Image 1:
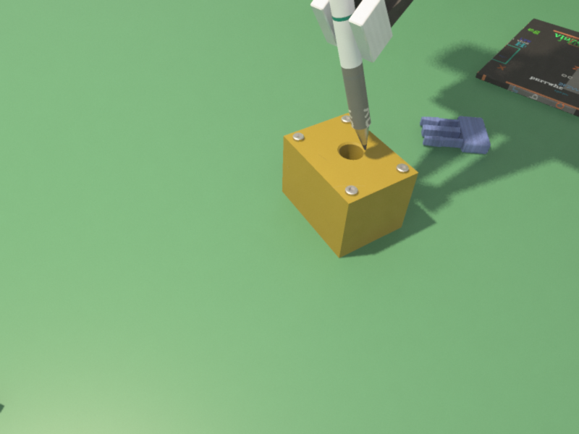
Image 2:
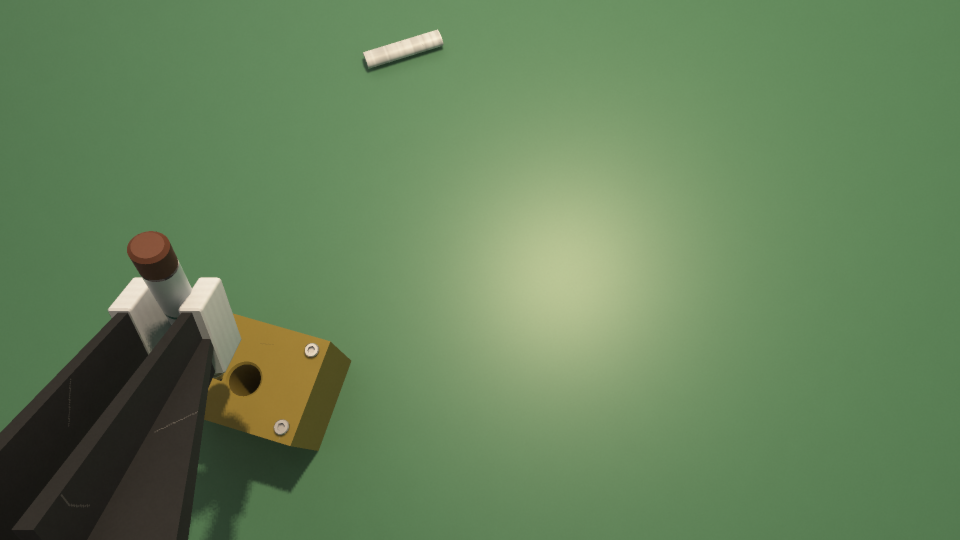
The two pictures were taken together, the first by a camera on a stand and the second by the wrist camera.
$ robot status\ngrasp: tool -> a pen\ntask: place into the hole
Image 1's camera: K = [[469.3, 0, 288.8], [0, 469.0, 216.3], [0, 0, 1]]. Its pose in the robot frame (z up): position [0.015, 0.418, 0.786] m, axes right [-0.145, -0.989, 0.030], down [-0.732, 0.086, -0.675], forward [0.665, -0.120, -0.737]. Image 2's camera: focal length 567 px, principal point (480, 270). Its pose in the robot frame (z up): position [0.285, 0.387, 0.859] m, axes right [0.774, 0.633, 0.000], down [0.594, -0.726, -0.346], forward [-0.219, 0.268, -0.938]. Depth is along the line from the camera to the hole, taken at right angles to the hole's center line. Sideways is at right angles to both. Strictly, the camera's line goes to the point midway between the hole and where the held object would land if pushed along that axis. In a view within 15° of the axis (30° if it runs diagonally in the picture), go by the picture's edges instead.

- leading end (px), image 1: (365, 149)
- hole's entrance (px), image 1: (351, 150)
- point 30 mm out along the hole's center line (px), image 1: (360, 99)
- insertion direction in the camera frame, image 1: [-0.03, 0.68, 0.74]
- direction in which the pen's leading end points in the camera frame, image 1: [0.24, 0.68, 0.70]
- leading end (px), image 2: (220, 379)
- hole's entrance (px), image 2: (244, 379)
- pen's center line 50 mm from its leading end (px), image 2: (192, 328)
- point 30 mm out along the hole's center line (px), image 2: (209, 365)
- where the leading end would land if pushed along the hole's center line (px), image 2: (225, 381)
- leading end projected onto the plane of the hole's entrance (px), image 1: (363, 156)

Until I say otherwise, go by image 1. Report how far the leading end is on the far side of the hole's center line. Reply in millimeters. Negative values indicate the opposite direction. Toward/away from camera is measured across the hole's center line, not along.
-3

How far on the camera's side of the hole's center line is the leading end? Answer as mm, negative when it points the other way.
3

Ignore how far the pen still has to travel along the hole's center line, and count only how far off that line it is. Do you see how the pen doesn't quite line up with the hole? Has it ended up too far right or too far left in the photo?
It's ended up too far right.

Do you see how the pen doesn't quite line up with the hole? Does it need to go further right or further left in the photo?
It needs to go further left.

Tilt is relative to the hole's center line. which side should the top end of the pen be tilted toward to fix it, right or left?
right

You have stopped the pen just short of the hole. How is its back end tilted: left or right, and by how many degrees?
Left, 15°

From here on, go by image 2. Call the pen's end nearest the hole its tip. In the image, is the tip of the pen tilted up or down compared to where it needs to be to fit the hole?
down

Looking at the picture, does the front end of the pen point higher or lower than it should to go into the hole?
lower

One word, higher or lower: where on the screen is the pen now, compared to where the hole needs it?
lower

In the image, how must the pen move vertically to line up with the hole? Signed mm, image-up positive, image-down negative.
+3 mm
